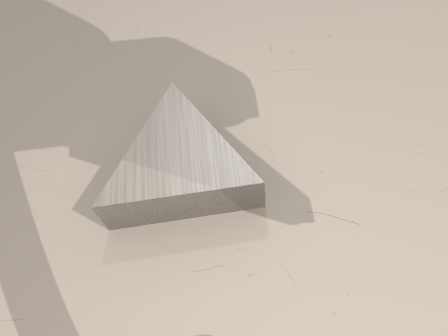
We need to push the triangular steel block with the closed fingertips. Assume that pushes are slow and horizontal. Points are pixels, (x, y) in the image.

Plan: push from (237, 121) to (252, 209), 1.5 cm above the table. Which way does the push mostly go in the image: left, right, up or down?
down

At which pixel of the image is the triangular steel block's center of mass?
(181, 166)

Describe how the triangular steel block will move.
It slides, and turns clockwise by about 20° (seen from above).
